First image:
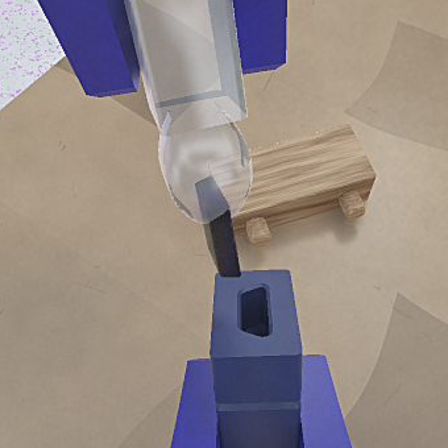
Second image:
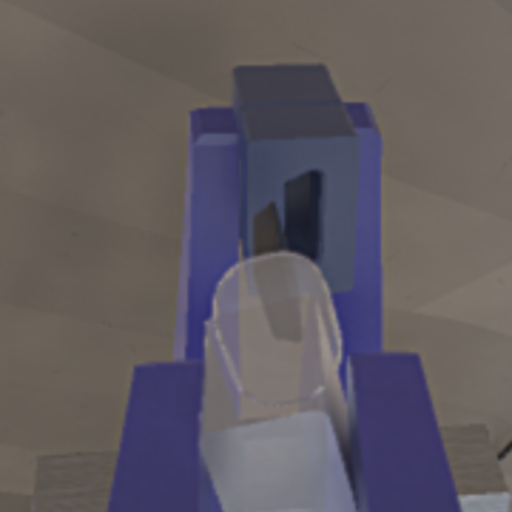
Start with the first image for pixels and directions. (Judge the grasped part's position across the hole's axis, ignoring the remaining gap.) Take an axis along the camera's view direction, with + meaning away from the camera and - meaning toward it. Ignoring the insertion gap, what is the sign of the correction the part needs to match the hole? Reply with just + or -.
-
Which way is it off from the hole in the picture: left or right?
Left
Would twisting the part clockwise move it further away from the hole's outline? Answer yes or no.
No
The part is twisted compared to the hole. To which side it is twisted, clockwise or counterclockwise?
Counterclockwise
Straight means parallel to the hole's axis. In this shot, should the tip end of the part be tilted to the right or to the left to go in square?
It should be tilted to the left.
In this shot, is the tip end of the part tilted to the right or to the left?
It's tilted to the right.
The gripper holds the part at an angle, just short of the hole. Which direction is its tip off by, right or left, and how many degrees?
Right, 5 degrees
